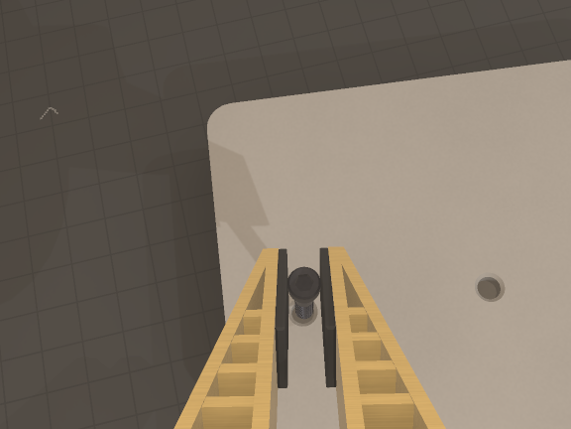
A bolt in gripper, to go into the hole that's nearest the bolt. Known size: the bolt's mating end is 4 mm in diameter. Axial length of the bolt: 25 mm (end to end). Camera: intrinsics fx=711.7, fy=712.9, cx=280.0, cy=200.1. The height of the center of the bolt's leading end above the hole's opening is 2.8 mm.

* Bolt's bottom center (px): (304, 310)
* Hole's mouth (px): (302, 311)
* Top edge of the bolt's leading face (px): (304, 301)
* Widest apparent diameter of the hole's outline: 23 px
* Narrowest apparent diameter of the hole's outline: 23 px
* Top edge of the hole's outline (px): (302, 300)
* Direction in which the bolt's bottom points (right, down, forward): [0.03, 0.35, 0.94]
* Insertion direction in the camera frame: [0.04, 0.35, 0.94]
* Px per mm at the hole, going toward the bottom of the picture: 4.5
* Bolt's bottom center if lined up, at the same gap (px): (302, 308)
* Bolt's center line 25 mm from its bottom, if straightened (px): (303, 282)
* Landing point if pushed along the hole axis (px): (304, 312)
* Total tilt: 0.3°
